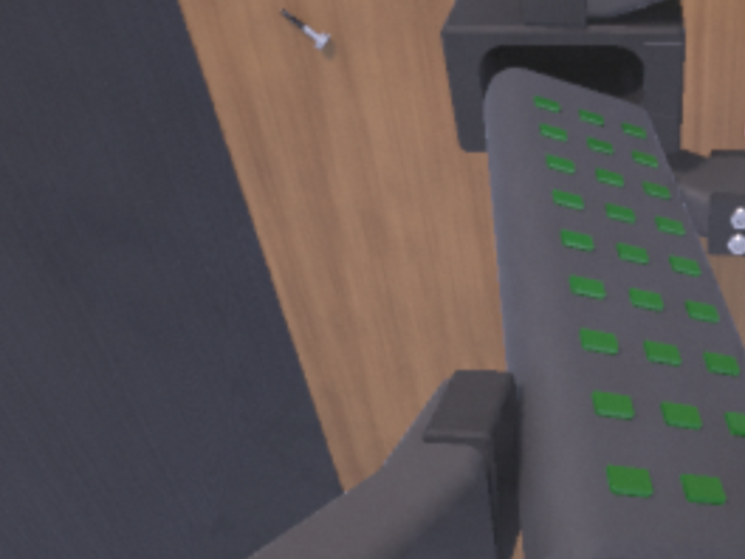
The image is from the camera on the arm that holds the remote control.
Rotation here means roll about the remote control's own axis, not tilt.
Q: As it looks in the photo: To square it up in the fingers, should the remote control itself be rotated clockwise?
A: no

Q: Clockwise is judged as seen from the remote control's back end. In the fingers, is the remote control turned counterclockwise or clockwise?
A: clockwise

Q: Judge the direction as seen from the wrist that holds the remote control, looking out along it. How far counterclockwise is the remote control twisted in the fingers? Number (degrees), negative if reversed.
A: -22.5

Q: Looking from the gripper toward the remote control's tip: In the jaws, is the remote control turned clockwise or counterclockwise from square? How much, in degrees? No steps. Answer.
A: 22.5° clockwise
